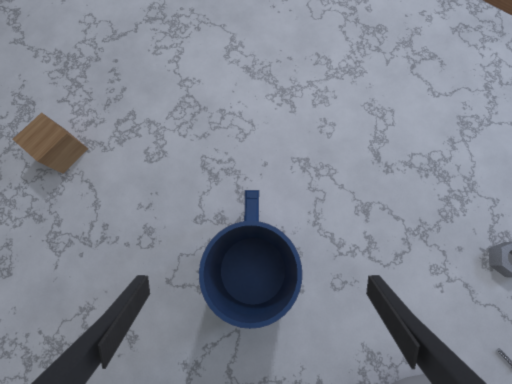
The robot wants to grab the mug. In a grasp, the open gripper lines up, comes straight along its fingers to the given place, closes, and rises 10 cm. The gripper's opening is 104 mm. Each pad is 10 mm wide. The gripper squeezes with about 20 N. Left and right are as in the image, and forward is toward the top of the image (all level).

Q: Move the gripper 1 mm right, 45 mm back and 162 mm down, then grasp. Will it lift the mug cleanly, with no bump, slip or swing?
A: No.

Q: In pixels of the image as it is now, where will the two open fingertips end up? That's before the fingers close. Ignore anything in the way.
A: (206, 322) and (311, 322)

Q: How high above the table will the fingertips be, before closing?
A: 10 mm

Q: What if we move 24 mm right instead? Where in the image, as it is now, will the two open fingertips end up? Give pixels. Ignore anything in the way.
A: (198, 284) and (416, 284)

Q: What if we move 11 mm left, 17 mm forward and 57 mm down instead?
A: (165, 253) and (317, 253)

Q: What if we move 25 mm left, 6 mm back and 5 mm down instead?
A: (101, 296) and (313, 296)

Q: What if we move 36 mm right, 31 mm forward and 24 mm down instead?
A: (231, 225) and (408, 225)

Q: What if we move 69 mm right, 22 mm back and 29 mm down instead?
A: (288, 322) and (475, 322)

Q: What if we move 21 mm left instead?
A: (106, 284) and (323, 284)

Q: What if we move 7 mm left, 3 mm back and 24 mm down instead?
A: (151, 286) and (337, 286)

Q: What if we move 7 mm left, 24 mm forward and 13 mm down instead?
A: (149, 237) and (340, 237)
